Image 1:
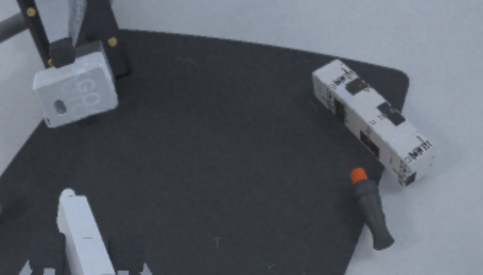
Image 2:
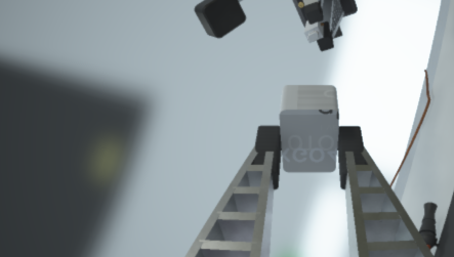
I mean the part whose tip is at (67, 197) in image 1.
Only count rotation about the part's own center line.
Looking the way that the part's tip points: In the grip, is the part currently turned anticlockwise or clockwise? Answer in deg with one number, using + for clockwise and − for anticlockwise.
7
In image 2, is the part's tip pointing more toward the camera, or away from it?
Toward
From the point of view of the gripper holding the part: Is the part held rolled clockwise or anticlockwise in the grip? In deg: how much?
Clockwise, 7°
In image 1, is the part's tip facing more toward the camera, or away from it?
Away
